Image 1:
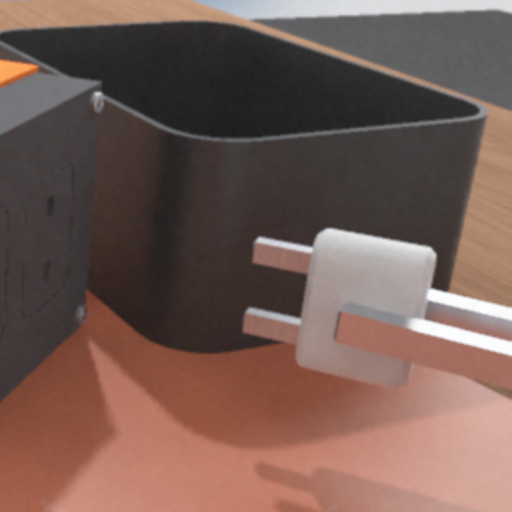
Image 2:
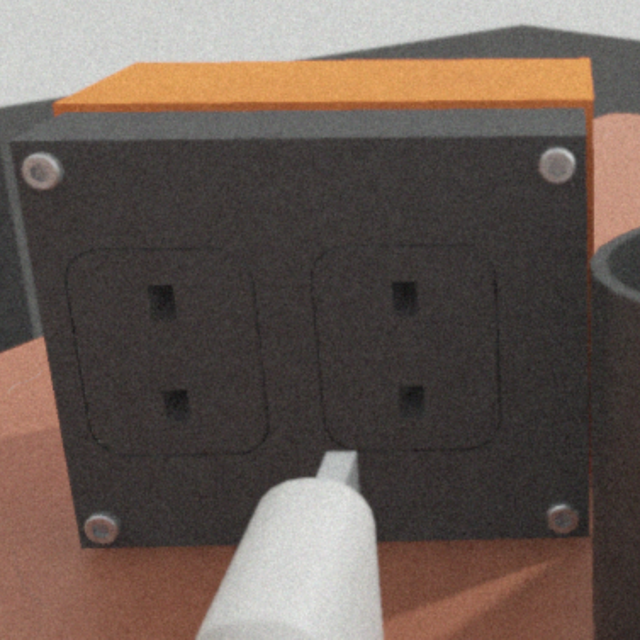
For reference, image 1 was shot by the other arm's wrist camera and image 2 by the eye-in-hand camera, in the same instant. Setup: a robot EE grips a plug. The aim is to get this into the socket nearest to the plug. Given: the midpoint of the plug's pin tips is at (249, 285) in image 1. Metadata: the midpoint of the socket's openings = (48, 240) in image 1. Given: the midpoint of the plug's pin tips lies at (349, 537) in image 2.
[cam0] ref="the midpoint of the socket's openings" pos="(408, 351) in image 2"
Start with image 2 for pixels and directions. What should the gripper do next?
It's lined up and straight, so push it straight in.
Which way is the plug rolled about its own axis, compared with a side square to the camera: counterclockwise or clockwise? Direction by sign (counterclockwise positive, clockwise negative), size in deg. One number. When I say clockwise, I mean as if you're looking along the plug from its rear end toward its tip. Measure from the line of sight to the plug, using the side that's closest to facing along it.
+19
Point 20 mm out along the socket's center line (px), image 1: (108, 253)
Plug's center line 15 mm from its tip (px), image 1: (301, 296)
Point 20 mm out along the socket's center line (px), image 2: (393, 398)
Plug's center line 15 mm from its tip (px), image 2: (329, 603)
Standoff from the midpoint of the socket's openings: 0.0635 m
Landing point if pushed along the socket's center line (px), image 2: (408, 352)
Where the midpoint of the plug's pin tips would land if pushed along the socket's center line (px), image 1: (48, 241)
